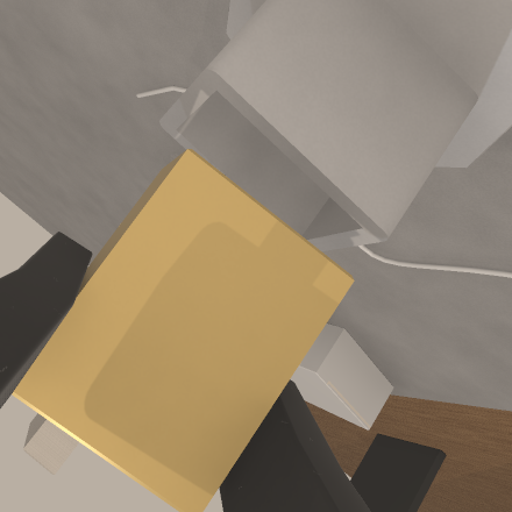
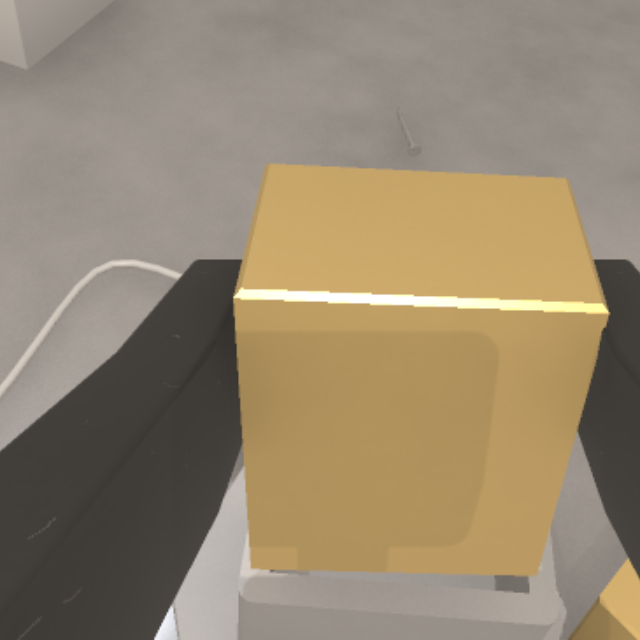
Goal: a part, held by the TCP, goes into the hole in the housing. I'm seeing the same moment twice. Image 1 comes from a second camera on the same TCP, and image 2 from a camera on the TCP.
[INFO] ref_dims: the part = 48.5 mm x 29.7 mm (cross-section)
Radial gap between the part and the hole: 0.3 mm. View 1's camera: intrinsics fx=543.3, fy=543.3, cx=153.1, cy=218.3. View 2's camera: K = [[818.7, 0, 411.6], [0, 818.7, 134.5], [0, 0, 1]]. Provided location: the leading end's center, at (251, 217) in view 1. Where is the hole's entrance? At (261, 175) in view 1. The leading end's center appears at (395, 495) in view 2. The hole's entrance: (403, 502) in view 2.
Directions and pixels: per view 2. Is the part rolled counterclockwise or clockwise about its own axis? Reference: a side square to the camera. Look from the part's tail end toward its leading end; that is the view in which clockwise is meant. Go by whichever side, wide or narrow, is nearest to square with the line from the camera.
counterclockwise
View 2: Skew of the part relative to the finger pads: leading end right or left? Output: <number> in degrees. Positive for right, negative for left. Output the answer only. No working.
-4
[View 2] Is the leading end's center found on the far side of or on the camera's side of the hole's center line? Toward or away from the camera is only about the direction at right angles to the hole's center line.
camera's side
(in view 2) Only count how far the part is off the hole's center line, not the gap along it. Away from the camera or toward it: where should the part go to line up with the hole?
Away from it
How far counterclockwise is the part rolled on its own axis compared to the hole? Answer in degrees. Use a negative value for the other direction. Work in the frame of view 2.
1
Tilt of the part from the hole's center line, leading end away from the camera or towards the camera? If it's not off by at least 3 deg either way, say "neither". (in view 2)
towards
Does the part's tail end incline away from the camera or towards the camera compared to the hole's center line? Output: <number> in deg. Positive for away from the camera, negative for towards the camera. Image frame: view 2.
7
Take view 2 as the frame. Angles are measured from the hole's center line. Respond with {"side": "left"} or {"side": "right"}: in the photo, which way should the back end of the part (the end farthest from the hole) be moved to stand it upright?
{"side": "right"}
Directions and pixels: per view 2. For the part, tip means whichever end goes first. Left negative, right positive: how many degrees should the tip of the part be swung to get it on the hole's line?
-6°
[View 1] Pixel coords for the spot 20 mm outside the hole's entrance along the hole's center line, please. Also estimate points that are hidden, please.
(218, 230)
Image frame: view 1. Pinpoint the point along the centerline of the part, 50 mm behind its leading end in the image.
(132, 385)
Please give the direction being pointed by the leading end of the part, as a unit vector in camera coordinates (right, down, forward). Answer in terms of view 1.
[0.59, -0.79, 0.15]
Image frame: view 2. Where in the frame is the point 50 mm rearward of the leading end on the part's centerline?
(414, 297)
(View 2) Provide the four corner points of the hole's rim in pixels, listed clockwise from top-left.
(291, 422), (517, 443), (529, 593), (269, 572)
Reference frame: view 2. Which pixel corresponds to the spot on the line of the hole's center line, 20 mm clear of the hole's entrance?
(417, 452)
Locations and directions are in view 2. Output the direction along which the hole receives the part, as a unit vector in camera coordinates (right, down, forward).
[-0.14, 0.75, 0.64]
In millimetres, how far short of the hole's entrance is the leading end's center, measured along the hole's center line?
13 mm
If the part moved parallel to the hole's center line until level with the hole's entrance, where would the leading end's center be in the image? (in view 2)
(386, 528)
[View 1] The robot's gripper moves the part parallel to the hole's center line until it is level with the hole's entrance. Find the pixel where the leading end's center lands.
(280, 178)
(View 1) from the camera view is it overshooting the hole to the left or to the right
to the right
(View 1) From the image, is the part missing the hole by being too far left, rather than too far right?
No
